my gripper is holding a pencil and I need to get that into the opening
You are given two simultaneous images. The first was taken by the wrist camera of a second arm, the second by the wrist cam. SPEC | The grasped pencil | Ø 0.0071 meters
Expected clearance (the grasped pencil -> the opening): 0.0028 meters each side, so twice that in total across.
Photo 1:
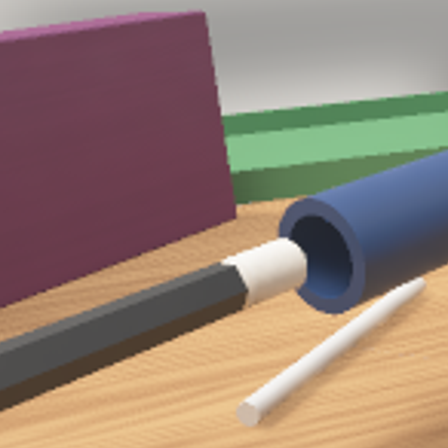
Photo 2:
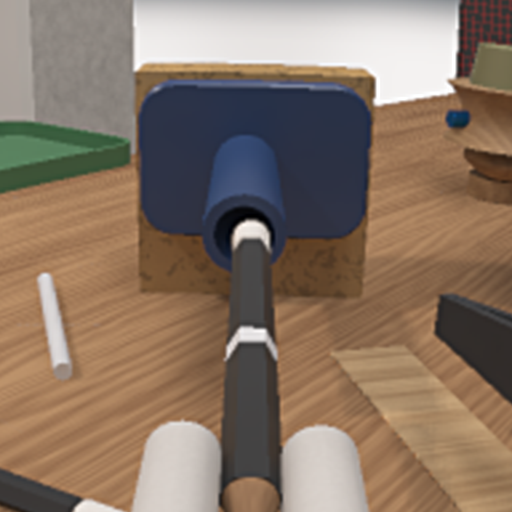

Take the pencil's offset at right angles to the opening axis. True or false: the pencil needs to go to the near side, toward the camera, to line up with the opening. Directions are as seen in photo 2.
False

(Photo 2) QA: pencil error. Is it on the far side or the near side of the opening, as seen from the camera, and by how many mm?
Near side, 1.4 mm

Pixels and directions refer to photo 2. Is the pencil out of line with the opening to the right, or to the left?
right

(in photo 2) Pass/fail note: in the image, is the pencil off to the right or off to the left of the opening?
Off to the right

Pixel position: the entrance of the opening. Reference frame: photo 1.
[320, 257]

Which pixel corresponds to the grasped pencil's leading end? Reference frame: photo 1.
[294, 261]

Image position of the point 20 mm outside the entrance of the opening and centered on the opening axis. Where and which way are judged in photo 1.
[197, 305]

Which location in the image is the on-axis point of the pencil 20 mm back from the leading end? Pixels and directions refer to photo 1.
[163, 312]

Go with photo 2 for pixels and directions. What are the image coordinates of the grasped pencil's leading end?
[251, 236]

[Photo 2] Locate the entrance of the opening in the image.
[244, 235]

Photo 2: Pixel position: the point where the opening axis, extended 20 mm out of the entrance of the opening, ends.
[243, 266]

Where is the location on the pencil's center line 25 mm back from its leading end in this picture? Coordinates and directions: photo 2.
[251, 279]

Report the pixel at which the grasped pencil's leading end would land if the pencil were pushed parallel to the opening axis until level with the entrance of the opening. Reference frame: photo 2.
[251, 228]

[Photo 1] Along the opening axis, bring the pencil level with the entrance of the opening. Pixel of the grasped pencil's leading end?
[325, 248]

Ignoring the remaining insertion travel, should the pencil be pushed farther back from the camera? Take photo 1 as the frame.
Yes.
